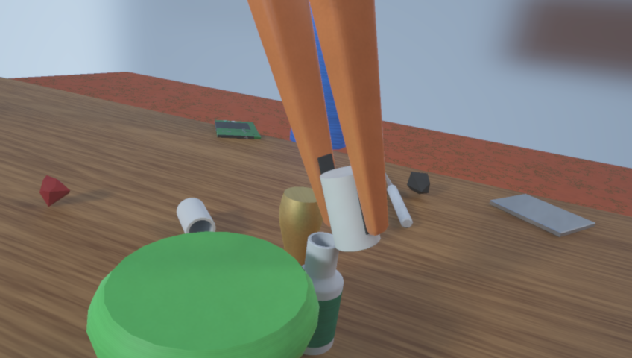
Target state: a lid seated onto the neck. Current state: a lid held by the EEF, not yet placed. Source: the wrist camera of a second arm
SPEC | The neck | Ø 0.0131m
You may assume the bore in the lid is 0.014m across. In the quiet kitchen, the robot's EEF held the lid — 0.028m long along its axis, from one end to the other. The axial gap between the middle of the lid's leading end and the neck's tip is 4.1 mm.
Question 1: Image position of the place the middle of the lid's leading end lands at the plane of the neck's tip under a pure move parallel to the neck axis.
(356, 251)
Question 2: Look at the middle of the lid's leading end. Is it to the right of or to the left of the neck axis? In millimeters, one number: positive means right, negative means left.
+13
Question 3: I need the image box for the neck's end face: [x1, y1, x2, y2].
[308, 232, 340, 248]
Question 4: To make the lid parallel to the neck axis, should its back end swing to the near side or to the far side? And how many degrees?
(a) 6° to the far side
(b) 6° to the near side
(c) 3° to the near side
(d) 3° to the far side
b
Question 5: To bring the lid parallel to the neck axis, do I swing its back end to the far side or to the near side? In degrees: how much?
6° to the near side
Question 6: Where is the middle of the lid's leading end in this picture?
(357, 242)
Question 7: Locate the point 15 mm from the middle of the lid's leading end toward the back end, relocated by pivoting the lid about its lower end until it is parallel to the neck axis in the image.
(364, 206)
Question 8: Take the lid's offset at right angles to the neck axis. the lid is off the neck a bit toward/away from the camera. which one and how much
toward, 5 mm
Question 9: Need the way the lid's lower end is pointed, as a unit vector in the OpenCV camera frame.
[0.21, 0.96, 0.20]
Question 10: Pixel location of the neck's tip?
(324, 239)
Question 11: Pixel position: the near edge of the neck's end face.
(322, 247)
